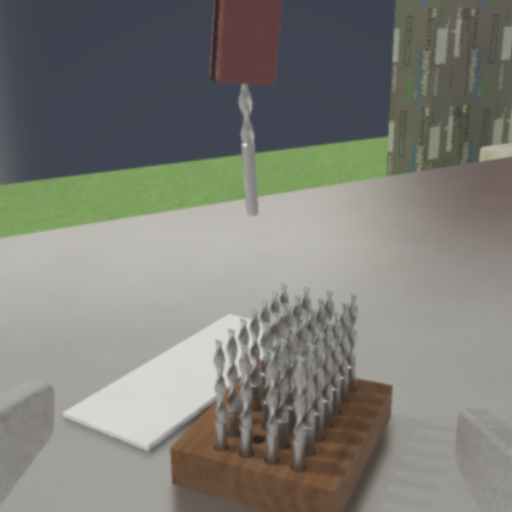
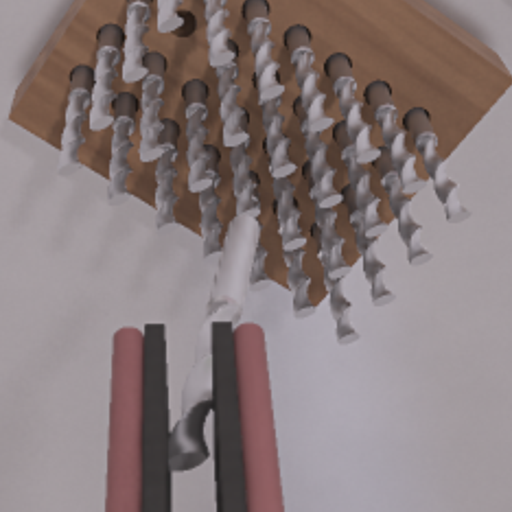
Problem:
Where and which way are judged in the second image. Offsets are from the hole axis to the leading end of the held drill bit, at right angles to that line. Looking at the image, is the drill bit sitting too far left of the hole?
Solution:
No
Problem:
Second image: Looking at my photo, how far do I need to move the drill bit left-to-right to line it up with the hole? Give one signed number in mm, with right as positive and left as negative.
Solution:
-6.9 mm
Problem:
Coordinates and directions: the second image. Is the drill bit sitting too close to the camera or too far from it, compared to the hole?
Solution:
Too far
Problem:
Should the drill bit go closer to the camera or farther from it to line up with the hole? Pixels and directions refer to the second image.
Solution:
Closer
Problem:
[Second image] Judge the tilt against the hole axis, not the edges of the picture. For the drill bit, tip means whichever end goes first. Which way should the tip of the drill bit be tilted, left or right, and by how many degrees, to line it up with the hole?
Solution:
Left, 9 degrees
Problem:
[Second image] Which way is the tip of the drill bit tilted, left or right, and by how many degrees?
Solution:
Right, 9 degrees
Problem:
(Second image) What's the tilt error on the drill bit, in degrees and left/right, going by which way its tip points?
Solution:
9° right
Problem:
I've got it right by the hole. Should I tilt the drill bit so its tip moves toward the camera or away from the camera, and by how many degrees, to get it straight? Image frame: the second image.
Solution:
Tip toward the camera, 5°
